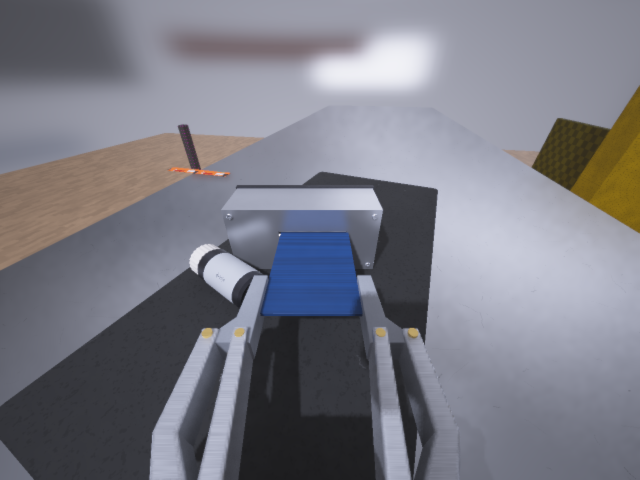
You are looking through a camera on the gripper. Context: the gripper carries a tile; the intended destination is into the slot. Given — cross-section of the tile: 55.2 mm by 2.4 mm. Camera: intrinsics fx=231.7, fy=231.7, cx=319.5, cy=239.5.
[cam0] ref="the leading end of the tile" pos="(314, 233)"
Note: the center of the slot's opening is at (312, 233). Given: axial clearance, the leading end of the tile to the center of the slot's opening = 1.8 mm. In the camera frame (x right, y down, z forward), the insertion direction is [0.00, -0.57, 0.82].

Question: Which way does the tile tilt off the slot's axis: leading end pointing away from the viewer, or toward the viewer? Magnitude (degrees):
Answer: 0°

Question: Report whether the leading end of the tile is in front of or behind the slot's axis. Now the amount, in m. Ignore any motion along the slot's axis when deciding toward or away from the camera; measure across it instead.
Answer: in front, 0.0014 m

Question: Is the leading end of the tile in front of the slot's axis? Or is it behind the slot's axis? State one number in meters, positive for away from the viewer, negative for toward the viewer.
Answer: -0.0014
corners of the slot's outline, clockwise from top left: (278, 232), (346, 232), (345, 235), (279, 235)
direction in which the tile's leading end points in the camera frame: [0.00, -0.57, 0.82]
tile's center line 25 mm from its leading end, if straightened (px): (313, 252)
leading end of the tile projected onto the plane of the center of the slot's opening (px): (314, 232)
